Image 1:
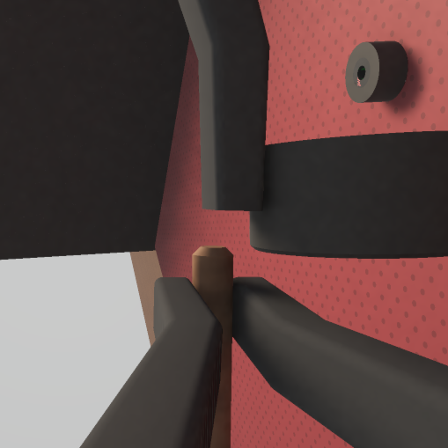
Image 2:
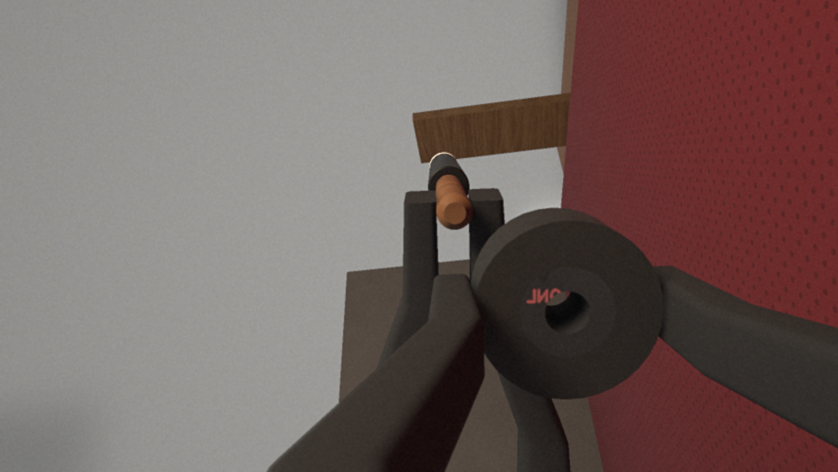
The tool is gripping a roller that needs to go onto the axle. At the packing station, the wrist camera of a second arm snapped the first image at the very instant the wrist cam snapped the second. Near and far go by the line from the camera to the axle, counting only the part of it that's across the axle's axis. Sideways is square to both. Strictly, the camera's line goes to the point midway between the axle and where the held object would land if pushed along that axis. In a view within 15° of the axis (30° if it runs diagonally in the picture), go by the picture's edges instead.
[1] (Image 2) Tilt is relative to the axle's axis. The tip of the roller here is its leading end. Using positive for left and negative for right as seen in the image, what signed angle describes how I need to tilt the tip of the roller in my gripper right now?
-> 2°
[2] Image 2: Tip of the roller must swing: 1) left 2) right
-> 1
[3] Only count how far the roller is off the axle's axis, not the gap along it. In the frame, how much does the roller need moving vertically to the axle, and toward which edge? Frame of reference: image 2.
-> 18.3 mm, toward the top edge
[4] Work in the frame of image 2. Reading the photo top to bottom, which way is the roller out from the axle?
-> Toward the bottom
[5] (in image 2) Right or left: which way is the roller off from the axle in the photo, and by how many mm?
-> Right, 24.3 mm
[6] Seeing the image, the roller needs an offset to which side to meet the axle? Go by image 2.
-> The left
